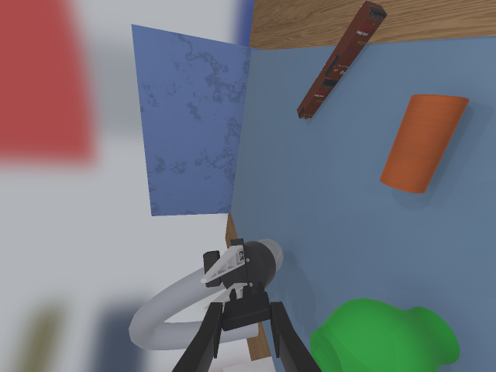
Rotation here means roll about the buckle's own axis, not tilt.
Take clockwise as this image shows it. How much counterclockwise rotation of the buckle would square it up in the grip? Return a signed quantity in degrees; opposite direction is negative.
-15
